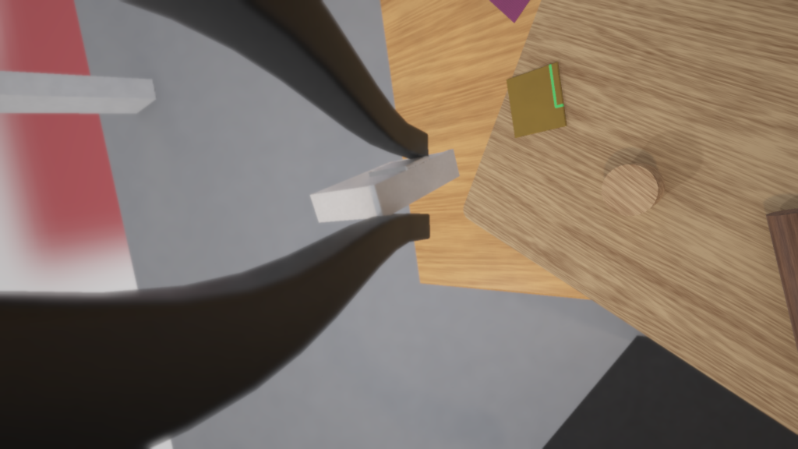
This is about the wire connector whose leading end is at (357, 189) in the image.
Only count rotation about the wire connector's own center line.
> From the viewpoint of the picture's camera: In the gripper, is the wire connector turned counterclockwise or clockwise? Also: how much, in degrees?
19° counterclockwise
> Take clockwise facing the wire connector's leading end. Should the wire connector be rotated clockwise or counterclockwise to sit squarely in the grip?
counterclockwise
